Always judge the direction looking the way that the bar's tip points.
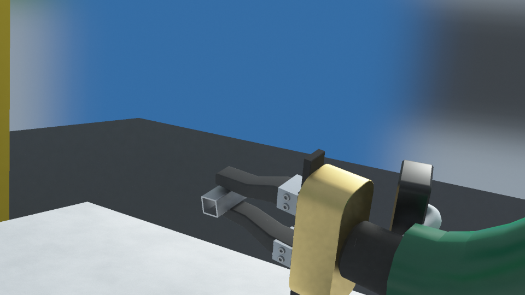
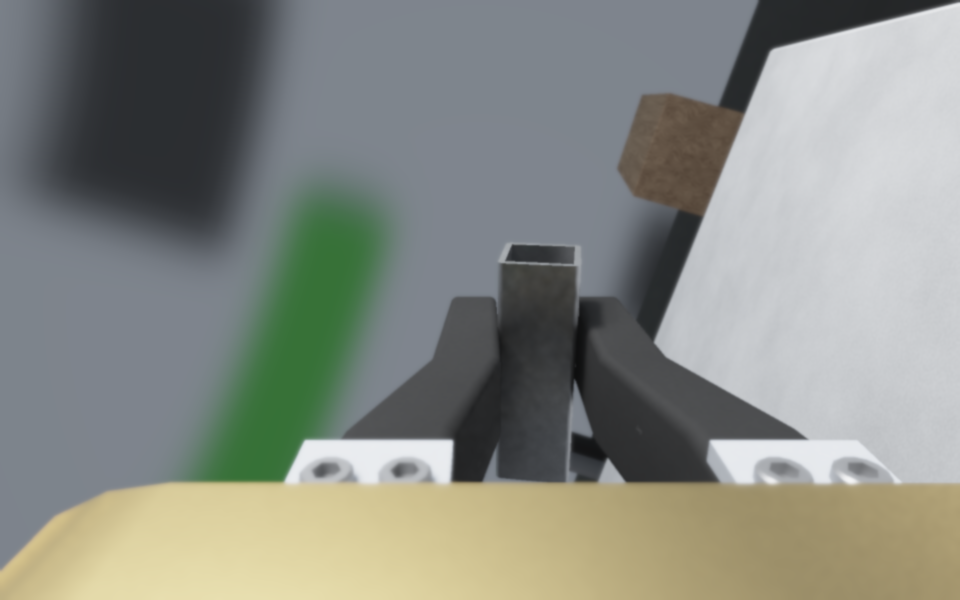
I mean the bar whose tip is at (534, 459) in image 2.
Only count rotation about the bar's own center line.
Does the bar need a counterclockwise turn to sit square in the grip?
yes

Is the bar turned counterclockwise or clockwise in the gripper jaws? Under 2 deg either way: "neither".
clockwise
